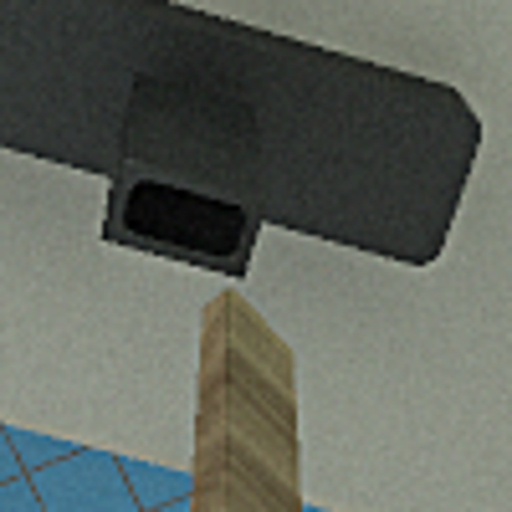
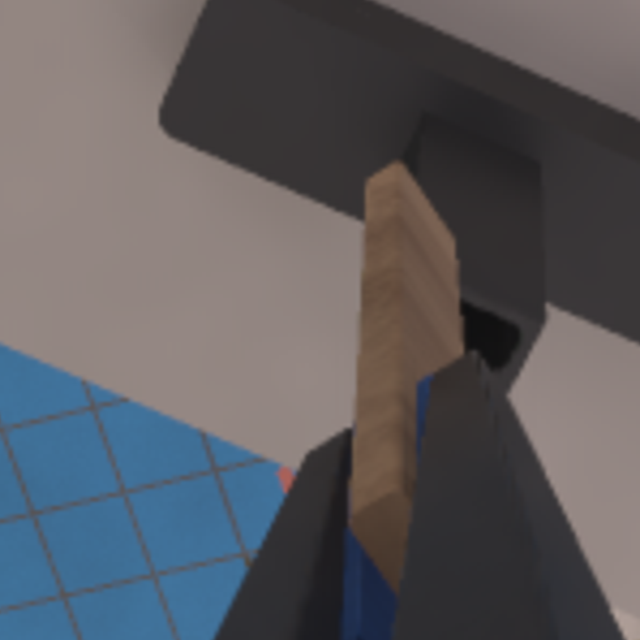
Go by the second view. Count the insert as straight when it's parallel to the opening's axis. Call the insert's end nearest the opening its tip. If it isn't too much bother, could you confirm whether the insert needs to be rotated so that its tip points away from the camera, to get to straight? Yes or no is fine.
No
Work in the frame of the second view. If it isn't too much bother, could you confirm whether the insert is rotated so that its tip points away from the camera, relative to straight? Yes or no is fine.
Yes
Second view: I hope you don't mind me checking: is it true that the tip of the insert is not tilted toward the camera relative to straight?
Yes
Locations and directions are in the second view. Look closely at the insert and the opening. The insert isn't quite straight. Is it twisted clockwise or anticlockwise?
clockwise
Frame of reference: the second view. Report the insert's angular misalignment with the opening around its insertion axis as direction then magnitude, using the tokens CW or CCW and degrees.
CW 32
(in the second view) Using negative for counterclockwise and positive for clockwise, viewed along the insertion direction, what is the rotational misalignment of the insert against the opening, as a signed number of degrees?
+32°
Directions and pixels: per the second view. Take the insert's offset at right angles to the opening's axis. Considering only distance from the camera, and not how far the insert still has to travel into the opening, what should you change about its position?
Move it farther from the camera
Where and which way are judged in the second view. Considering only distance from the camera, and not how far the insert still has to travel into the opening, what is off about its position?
It is too close to the camera
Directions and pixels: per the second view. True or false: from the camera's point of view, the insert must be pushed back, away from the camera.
True
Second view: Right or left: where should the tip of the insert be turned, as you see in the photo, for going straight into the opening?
right
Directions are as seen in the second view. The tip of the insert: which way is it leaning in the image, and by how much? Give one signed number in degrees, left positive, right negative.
2°
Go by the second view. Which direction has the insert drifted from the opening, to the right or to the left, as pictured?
It has drifted to the left.
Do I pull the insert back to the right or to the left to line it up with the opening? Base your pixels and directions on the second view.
right
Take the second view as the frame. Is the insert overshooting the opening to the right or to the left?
left
